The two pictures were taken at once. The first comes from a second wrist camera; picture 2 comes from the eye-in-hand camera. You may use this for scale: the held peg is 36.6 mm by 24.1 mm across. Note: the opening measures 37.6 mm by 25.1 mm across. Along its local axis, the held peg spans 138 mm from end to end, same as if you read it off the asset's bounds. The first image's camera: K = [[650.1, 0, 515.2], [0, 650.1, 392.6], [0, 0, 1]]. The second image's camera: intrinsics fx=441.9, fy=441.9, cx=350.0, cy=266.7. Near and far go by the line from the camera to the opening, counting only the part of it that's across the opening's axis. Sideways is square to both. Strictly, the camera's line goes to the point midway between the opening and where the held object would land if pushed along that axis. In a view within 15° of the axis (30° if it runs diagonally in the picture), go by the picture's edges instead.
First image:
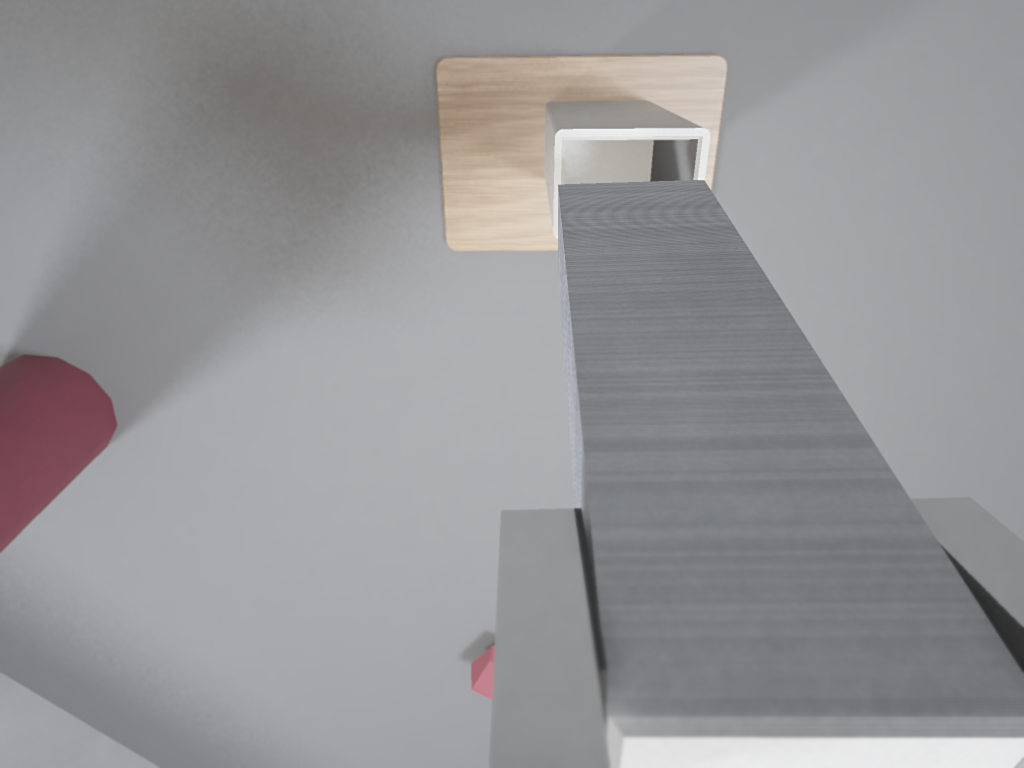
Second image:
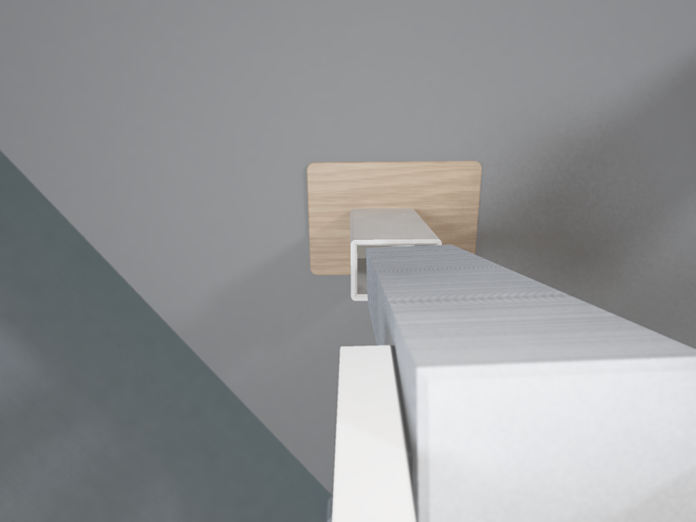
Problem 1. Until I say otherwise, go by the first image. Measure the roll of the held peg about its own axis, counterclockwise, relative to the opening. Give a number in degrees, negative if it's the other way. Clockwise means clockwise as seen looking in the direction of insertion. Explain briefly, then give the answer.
Across its tip, its midline runs from x=562, y=227 to x=692, y=224
Matched to the opening, that would run from x=562, y=226 to x=692, y=225
So it's rolled about 2° counterclockwise
=> 2
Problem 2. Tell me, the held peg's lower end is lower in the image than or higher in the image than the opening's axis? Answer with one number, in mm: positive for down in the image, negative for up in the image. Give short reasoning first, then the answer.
Tip at x=627, y=226, opening at x=628, y=185
Gap along the axis ≈ 23.2 mm
Pushed straight in, it lands at x=616, y=206
Its miss has a component of 20.4 px down in the image
Scale that way ≈ 3.5 px/mm
Offset = 20.4 / 3.5 = 5.8 mm
=> 5.8
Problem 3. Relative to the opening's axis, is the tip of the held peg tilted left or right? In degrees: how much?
right, 1°
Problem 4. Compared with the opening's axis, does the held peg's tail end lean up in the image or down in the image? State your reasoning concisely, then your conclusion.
Tip at x=627, y=226
50 mm back along its center line: x=656, y=321
If it were straight, that would be at x=662, y=290
The difference has a component of 32.7 px down in the image
At about 4.75 px/mm, that's 32.7 / 4.75 = 6.9 mm
Its tail end leans asin(6.9 / 50) = 8° that way, so its tip points up in the image
=> down
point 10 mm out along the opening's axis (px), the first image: x=634, y=193
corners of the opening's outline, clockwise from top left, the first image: x=565, y=140, x=699, y=139, x=688, y=228, x=563, y=229
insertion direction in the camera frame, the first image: [0.01, -0.48, 0.88]
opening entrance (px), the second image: x=395, y=270
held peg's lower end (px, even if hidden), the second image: x=408, y=273
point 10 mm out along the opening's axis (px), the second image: x=397, y=276
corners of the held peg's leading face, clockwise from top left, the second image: x=368, y=250, x=448, y=247, x=448, y=296, x=370, y=299
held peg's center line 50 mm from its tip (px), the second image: x=431, y=299
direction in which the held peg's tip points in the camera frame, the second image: [-0.01, -0.15, 0.99]
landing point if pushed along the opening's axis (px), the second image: x=402, y=259
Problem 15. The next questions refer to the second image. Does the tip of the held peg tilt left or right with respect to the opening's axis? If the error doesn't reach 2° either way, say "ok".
left
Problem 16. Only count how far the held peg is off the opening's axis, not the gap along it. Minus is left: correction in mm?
-5.2 mm
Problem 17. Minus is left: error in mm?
5.2 mm
